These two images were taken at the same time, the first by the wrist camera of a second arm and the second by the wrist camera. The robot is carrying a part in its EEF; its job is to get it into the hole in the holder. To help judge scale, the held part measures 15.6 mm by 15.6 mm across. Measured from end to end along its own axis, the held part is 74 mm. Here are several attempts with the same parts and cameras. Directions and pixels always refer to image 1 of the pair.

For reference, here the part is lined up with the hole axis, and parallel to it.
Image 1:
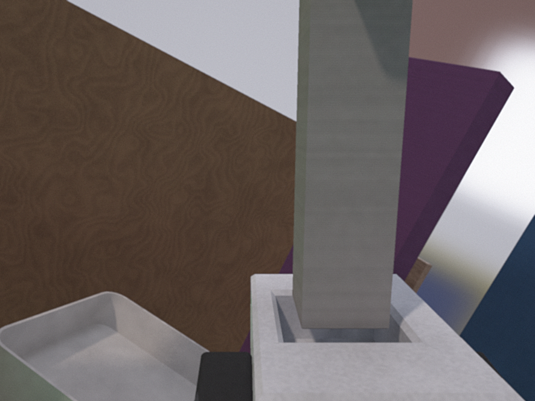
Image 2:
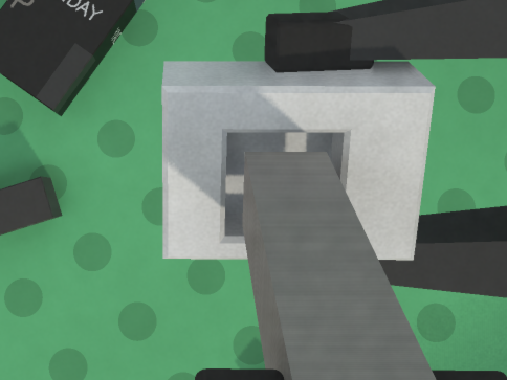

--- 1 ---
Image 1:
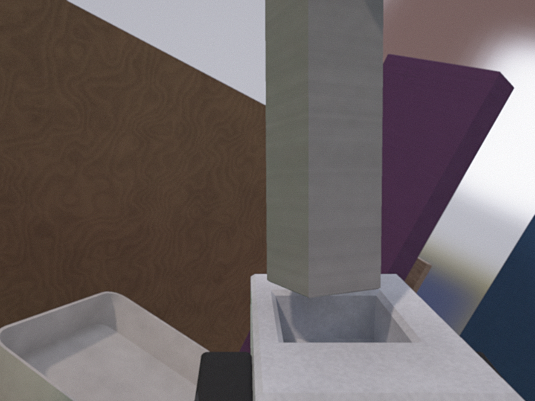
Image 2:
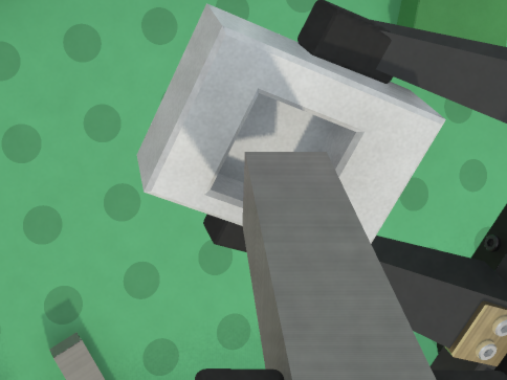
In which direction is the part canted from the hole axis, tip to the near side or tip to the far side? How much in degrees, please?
Near side, 8°
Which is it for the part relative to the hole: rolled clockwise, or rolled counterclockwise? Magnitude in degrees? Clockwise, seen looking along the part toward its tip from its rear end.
Counterclockwise, 24°
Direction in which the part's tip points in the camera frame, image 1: [0.01, 1.00, 0.07]

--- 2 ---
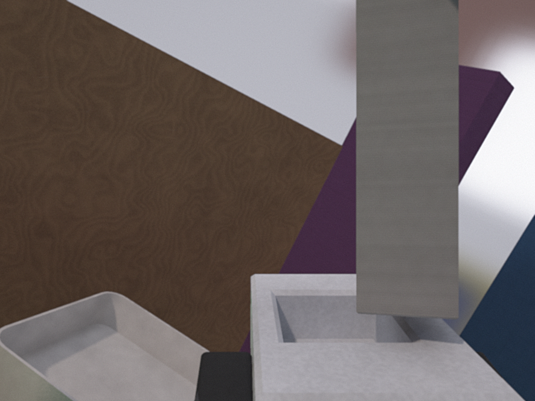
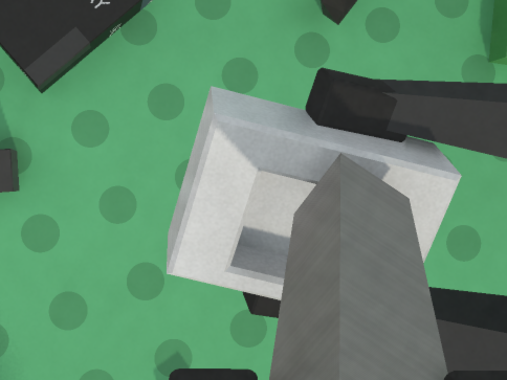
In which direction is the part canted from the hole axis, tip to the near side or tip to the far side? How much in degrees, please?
Near side, 11°
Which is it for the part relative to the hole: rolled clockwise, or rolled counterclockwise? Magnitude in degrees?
Clockwise, 17°
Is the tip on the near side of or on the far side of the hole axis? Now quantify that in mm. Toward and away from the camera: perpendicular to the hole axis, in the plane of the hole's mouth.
Near side, 3.3 mm
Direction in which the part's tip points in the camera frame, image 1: [0.00, 1.00, 0.00]

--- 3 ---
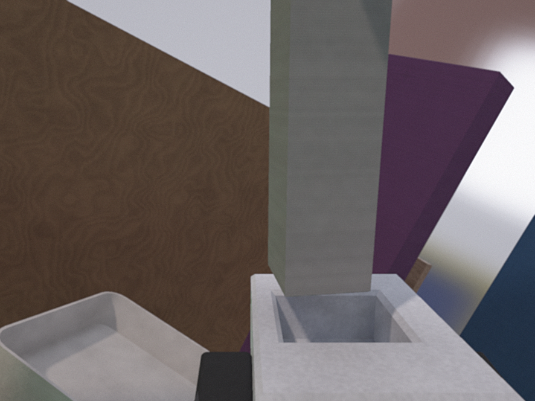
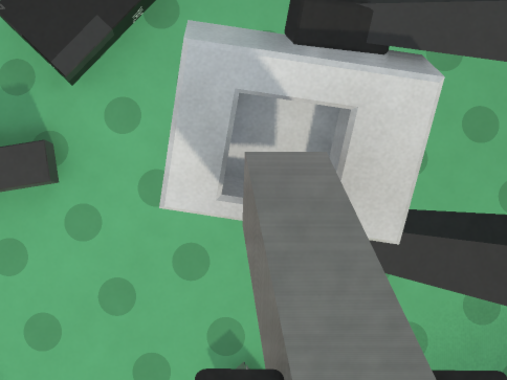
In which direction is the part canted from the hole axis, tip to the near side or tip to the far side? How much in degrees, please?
Far side, 3°
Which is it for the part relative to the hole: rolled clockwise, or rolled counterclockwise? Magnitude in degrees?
Counterclockwise, 8°
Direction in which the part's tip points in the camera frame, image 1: [0.00, 0.97, 0.26]
